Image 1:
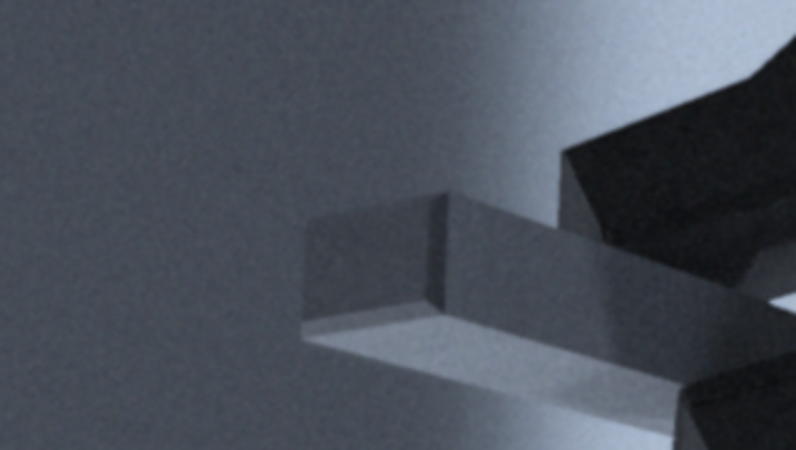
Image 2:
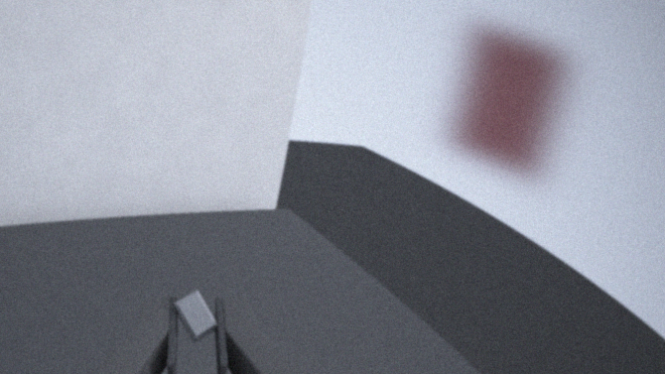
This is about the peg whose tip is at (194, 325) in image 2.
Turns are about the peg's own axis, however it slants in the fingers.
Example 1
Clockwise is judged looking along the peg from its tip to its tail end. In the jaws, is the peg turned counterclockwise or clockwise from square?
clockwise
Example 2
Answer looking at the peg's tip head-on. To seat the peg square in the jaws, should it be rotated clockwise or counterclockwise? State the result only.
counterclockwise
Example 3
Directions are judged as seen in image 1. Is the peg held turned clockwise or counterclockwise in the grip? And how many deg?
30° clockwise
